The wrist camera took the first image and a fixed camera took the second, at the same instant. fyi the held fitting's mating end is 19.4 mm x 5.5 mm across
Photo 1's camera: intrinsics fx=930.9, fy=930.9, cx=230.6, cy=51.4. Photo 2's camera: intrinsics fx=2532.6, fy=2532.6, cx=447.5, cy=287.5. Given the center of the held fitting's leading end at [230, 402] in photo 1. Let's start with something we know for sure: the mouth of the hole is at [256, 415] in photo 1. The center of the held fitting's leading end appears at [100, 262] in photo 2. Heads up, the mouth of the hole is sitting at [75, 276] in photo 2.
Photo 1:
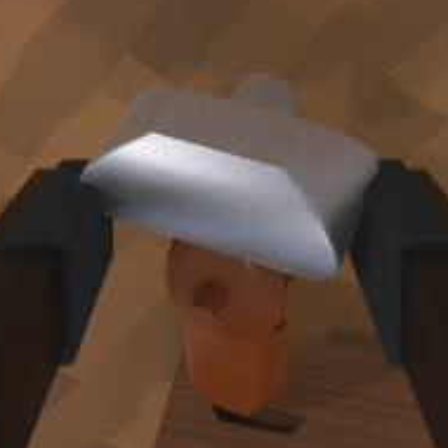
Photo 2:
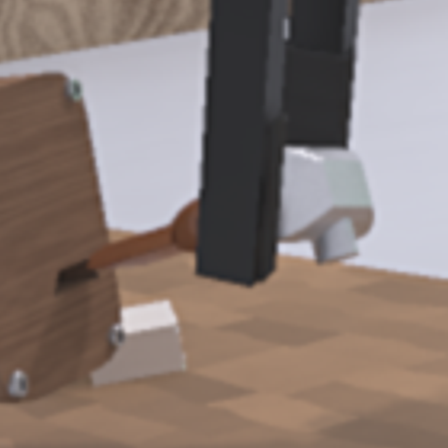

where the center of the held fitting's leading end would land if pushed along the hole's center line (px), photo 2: [85, 263]
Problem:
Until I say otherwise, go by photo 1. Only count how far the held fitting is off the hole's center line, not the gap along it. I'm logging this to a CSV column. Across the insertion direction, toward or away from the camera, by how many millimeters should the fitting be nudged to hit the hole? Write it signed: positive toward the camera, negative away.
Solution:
-1.8
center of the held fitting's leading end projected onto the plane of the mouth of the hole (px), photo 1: [228, 418]
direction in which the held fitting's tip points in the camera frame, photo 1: [0.00, 0.80, 0.60]
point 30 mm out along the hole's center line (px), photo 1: [274, 290]
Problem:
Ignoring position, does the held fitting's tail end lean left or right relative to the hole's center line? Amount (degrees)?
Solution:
4° left
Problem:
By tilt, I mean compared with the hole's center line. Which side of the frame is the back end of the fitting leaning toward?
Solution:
Left
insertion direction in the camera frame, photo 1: [-0.09, 0.90, 0.44]
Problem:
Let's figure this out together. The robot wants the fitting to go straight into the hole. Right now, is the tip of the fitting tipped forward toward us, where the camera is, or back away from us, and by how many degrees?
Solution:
Back away from us, 11 degrees.
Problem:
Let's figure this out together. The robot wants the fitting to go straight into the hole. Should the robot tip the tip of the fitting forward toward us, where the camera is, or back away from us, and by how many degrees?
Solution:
Forward toward us, 11 degrees.
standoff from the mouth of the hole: 4.2 mm
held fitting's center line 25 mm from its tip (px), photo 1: [230, 317]
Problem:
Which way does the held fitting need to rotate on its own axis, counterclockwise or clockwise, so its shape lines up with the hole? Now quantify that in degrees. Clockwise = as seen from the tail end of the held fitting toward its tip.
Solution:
12° counterclockwise
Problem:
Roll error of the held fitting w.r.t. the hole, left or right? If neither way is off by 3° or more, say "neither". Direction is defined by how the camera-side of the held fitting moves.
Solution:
left
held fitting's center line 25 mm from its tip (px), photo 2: [189, 233]
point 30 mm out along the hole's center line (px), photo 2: [185, 269]
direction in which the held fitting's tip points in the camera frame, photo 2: [-0.88, 0.26, 0.41]
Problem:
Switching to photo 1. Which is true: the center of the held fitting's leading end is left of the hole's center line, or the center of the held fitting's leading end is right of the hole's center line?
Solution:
left
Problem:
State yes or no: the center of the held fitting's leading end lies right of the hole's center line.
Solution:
no
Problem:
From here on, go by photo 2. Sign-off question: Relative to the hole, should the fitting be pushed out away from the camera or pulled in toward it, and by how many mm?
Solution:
In toward the camera, 4.6 mm
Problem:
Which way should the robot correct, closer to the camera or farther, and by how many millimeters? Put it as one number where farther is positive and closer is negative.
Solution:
-4.6 mm
